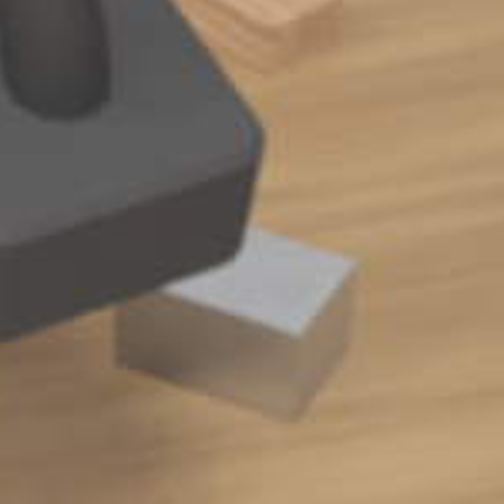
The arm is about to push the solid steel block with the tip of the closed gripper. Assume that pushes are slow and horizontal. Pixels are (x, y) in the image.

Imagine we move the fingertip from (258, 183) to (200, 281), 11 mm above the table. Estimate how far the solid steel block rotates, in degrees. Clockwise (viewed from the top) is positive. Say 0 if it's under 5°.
-29
